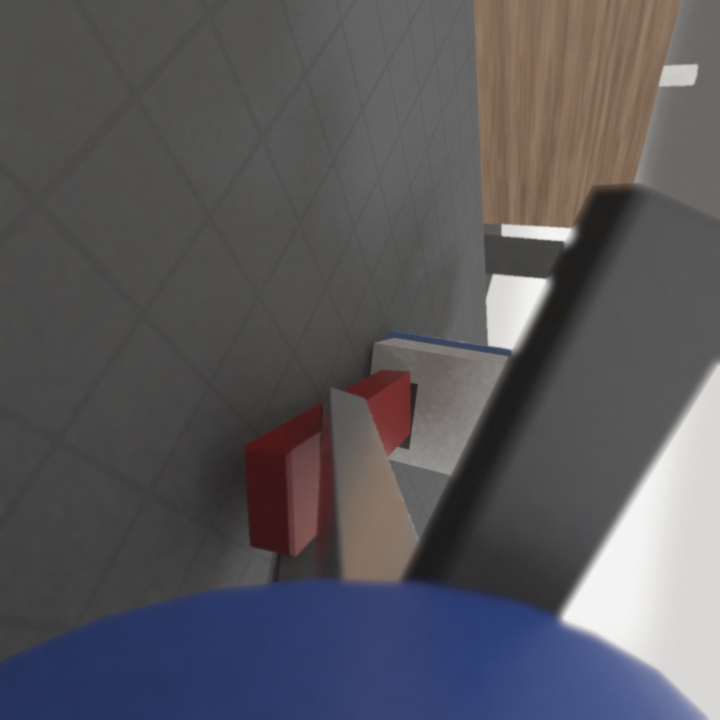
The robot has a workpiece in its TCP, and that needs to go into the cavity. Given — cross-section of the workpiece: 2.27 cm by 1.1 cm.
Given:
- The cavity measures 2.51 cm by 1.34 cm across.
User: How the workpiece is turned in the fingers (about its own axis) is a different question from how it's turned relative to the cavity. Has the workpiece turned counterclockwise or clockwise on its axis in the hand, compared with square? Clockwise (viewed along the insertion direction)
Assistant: Counterclockwise
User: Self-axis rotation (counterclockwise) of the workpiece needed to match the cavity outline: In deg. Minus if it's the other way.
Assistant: -7
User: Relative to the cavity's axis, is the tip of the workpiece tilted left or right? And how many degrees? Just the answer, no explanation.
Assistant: Left, 2 degrees
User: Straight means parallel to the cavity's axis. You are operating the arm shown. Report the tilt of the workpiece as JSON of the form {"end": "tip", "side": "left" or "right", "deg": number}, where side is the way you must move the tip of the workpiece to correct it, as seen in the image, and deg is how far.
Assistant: {"end": "tip", "side": "right", "deg": 2}
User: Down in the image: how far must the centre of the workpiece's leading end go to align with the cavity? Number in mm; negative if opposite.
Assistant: +5
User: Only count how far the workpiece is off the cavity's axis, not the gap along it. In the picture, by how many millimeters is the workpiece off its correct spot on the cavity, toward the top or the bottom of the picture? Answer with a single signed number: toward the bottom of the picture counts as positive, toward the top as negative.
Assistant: -5 mm
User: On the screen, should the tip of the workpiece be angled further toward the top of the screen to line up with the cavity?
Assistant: No
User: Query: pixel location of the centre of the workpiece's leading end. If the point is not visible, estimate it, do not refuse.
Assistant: [396, 400]
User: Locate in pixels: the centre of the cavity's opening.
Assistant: [396, 413]
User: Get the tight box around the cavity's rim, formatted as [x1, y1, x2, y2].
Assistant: [375, 377, 418, 449]
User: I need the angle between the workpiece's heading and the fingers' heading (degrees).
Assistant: 26 degrees
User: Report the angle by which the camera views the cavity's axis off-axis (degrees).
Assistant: 23 degrees
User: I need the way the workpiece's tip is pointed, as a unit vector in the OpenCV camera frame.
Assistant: [0.36, -0.16, 0.92]
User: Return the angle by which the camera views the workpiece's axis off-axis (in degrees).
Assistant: 22 degrees
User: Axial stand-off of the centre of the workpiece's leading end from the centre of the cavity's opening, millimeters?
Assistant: 3 mm
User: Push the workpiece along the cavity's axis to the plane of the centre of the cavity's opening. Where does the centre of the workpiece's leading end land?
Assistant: [398, 399]
